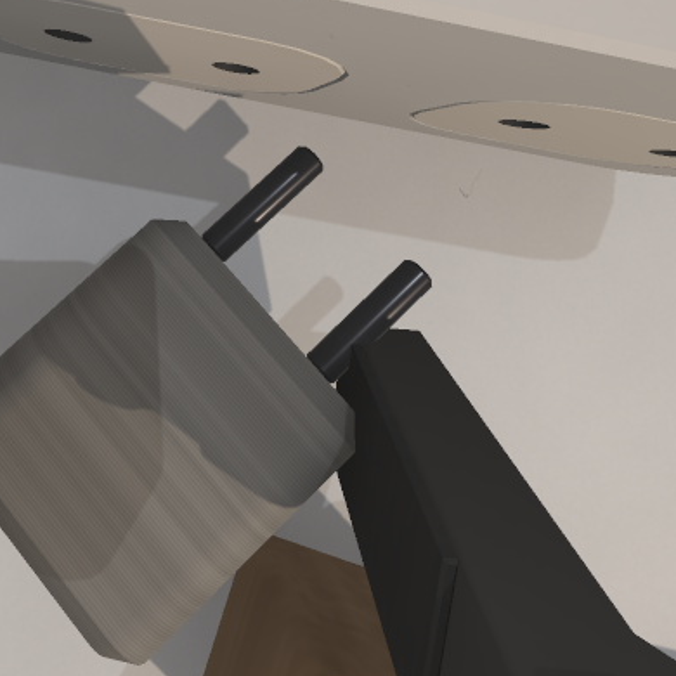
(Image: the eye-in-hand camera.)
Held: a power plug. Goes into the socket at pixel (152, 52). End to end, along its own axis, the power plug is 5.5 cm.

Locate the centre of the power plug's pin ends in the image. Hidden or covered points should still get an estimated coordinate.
(366, 212)
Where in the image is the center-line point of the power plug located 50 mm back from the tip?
(62, 499)
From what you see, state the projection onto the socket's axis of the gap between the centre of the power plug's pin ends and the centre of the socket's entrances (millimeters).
13.0 mm
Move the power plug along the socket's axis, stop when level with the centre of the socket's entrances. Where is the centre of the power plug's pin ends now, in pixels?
(379, 111)
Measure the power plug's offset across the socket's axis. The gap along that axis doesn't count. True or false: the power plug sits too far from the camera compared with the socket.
True
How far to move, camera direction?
16.9 mm toward the camera.
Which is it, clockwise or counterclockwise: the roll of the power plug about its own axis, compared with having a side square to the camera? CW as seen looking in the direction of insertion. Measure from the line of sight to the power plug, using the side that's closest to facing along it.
Clockwise
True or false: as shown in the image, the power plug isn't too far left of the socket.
True
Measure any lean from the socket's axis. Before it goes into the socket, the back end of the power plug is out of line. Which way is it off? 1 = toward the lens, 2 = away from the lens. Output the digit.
1
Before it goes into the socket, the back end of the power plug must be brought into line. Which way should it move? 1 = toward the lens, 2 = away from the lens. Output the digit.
2
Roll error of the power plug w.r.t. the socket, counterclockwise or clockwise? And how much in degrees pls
Counterclockwise, 8°
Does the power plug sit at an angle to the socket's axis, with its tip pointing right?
Yes
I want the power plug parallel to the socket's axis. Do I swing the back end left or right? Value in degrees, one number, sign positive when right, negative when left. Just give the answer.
38
